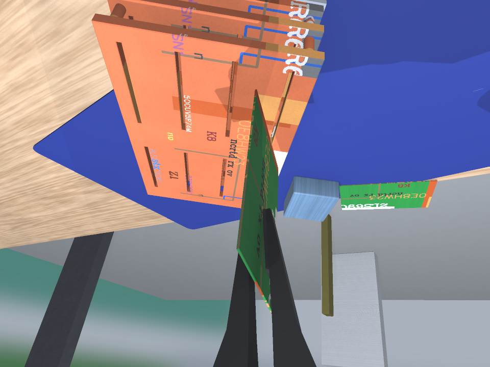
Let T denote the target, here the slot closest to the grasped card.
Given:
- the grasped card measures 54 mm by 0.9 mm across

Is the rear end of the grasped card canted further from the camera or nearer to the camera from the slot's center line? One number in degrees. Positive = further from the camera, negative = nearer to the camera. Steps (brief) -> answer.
Tip at [268, 133]
50 mm back along its center line: [263, 208]
If it were straight, that would be at [259, 219]
The difference has a component of 9.8 px nearer to the camera
At about 0.95 px/mm, that's 9.8 / 0.95 = 10.3 mm
Its rear end leans asin(10.3 / 50) = 12° that way, so its tip points further from the camera
So: -12
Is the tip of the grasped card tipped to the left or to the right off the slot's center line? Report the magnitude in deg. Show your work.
Tip at [268, 133]
50 mm back along its center line: [263, 208]
If it were straight, that would be at [259, 219]
The difference has a component of 2.9 px to the right
At about 2.28 px/mm, that's 2.9 / 2.28 = 1.3 mm
Its rear end leans asin(1.3 / 50) = 1° that way, so its tip points to the left
So: Left, 1°
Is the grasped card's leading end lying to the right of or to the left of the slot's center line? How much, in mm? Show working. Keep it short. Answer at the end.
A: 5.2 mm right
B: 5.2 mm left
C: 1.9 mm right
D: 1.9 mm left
Tip at [268, 133], slot at [279, 112]
Gap along the axis ≈ 9.0 mm
Pushed straight in, it lands at [269, 120]
Its miss has a component of 9.7 px to the left
Scale that way ≈ 1.88 px/mm
Offset = 9.7 / 1.88 = 5.2 mm
So: B
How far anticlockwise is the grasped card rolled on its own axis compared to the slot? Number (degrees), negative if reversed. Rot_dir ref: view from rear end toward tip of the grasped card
23
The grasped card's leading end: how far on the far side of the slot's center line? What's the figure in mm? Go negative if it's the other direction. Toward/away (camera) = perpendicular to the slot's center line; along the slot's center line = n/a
6.4
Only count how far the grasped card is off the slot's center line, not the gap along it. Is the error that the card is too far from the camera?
Yes
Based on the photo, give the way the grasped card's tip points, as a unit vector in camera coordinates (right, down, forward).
[0.08, -0.74, 0.66]
